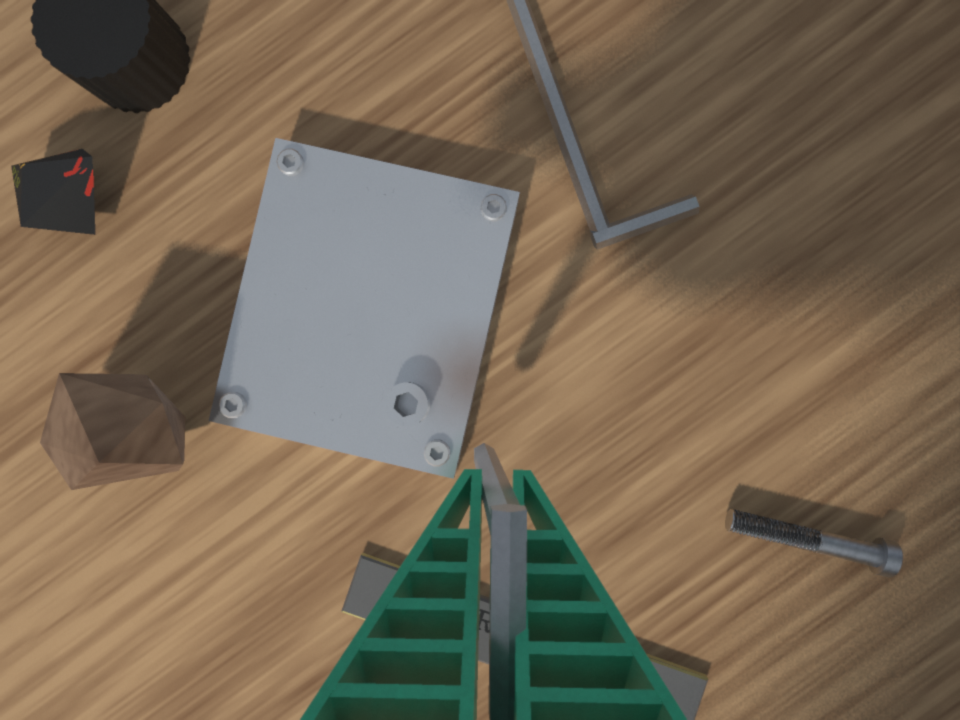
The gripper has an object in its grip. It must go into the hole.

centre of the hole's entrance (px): (405, 404)
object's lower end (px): (483, 453)
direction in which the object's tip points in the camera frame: [-0.04, -0.01, 1.00]

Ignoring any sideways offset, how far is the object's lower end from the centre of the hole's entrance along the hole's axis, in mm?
Can't tell exactly when looking along the axis: roughly 0 to 16 mm. A look from the side would help.
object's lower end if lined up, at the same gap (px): (403, 405)
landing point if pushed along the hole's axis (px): (484, 451)

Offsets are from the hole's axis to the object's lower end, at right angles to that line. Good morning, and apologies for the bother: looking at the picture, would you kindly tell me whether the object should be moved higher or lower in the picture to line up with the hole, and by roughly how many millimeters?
Higher, by 11.5 mm

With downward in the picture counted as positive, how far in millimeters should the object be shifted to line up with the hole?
-11.5 mm

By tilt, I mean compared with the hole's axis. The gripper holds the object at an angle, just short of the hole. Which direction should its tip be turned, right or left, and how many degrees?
Right, 4 degrees

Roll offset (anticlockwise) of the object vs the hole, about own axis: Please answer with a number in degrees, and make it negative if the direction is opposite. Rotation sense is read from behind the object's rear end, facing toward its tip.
+12

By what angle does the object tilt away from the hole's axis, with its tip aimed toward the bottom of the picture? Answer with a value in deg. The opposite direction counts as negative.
-2

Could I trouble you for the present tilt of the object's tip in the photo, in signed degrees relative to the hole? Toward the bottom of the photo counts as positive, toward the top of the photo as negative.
-2°
